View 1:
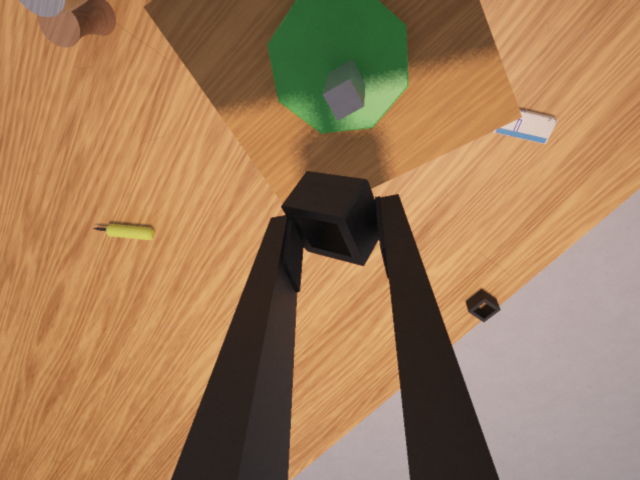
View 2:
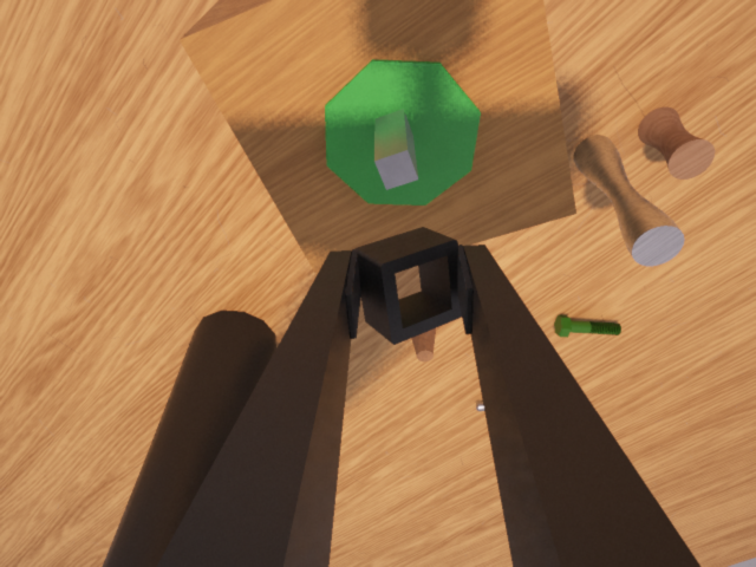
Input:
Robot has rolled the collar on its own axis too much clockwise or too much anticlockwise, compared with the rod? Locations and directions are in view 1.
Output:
clockwise

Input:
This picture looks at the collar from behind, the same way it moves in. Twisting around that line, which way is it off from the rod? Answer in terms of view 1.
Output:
Clockwise.

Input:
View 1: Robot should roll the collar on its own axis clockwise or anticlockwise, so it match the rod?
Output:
anticlockwise

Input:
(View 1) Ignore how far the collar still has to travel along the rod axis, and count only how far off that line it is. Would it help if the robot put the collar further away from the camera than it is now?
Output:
No

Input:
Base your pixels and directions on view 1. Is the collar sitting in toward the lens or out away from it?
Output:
out

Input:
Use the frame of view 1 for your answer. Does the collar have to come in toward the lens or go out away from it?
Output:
in

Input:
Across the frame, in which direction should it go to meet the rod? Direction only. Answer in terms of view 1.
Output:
left

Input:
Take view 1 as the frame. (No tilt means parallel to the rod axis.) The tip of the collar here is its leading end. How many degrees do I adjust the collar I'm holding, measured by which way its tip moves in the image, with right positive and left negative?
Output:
-22.2°

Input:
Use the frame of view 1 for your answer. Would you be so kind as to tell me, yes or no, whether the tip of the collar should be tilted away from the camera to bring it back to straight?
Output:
Yes

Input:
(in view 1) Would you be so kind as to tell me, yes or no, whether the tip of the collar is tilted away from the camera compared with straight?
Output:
No
